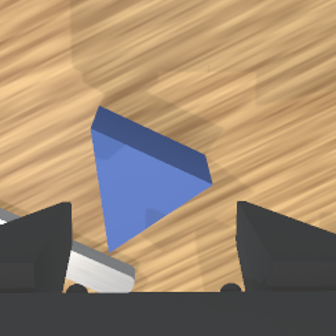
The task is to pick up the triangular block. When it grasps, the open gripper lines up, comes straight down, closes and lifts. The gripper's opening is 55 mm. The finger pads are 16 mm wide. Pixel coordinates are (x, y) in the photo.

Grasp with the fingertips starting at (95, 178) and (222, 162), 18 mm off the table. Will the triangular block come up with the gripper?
Yes
